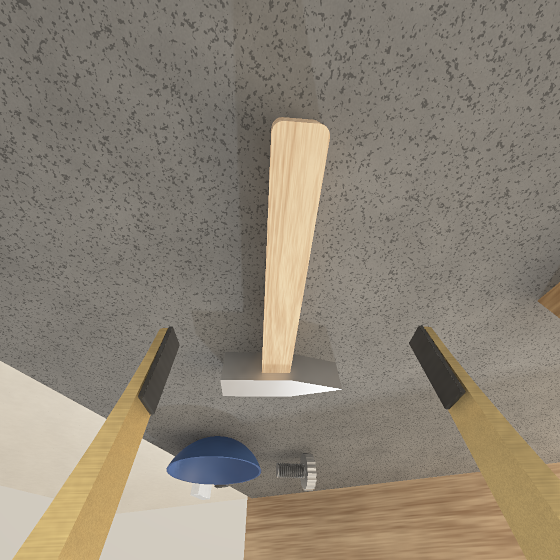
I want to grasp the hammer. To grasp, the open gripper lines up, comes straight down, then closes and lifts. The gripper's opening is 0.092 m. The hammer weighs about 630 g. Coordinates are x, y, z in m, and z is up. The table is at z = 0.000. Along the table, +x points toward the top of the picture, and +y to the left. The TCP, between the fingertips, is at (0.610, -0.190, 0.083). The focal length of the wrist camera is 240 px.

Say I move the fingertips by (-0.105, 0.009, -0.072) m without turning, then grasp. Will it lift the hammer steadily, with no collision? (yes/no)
yes

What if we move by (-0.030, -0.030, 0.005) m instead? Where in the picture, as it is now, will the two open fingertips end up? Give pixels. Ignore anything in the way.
(258, 386) and (459, 383)

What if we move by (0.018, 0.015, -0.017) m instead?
(141, 272) and (372, 273)
